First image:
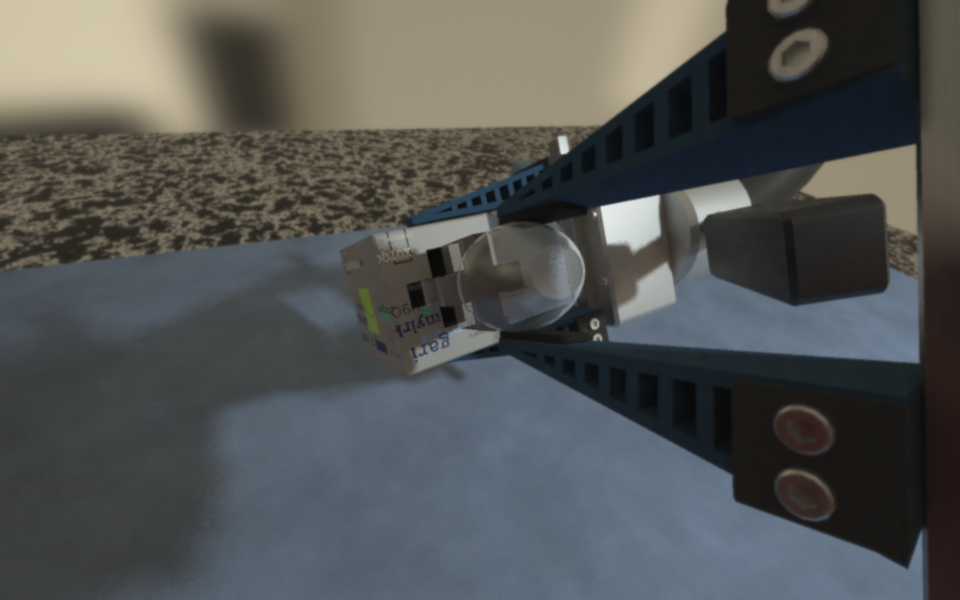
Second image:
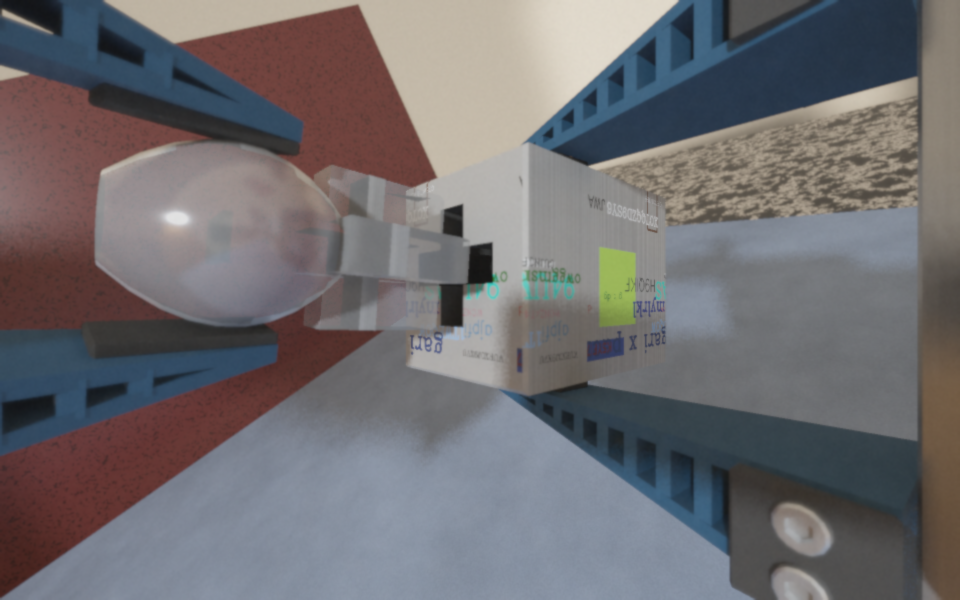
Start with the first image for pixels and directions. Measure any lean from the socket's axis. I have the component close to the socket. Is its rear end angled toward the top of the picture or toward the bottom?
Top

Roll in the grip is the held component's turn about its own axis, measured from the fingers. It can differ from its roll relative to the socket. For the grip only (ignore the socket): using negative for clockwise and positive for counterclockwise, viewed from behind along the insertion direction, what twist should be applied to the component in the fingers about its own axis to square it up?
-12.2°

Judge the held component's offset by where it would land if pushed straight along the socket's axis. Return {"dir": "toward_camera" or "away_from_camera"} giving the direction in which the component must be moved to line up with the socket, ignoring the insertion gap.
{"dir": "toward_camera"}

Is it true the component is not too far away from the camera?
No

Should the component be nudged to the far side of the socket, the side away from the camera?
No

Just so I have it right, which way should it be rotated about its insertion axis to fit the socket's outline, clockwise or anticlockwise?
Anticlockwise
